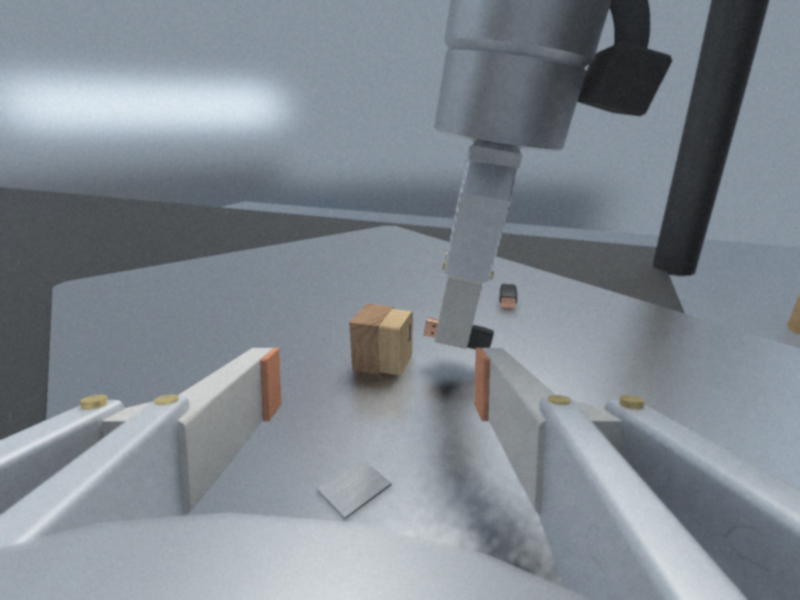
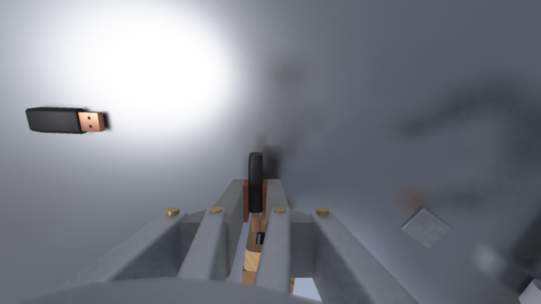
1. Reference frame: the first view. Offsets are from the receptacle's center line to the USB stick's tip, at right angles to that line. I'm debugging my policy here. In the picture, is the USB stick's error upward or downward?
Upward
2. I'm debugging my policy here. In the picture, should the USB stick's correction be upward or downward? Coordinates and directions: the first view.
Downward
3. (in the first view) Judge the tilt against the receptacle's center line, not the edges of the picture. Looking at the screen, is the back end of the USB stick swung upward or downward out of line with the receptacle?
downward
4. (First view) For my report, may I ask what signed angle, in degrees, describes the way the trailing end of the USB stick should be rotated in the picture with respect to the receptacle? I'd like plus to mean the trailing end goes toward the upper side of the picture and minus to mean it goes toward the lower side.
+5°
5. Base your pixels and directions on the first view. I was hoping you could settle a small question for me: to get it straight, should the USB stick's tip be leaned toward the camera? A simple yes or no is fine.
No
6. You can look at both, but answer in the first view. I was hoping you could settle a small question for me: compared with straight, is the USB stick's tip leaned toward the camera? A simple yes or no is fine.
Yes
